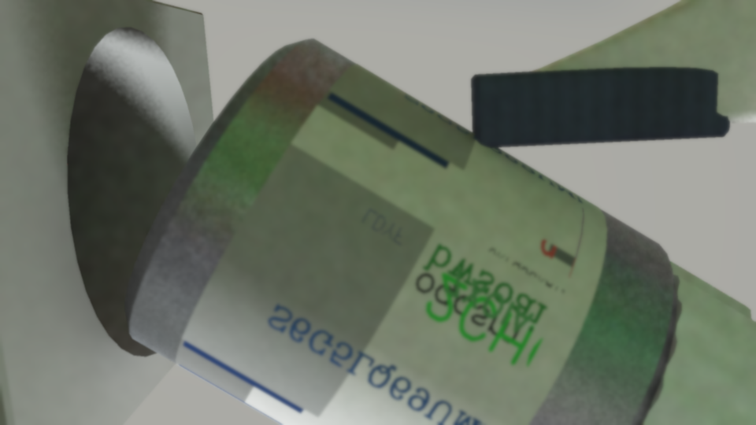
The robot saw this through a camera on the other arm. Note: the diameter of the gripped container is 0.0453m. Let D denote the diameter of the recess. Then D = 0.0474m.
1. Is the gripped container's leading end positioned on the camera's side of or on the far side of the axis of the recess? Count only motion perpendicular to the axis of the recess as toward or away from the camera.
camera's side

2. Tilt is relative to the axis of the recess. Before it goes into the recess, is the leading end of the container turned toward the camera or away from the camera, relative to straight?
toward

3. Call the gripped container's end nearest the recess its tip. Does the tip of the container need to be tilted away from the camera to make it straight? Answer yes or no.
yes

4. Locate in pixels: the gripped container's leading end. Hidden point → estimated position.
(218, 181)

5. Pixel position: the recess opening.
(149, 192)

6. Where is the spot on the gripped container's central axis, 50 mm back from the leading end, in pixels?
(539, 370)

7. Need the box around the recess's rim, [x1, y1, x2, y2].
[67, 27, 201, 356]

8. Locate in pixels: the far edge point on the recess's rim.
(201, 189)

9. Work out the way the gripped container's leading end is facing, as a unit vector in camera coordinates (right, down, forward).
[-0.86, -0.51, -0.03]

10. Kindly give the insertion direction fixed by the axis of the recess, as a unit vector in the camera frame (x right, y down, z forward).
[-1.00, 0.04, 0.08]

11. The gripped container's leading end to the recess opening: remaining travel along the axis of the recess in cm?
1.3 cm

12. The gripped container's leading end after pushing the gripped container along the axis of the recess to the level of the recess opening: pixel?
(123, 186)

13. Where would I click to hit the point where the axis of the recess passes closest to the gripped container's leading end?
(237, 189)
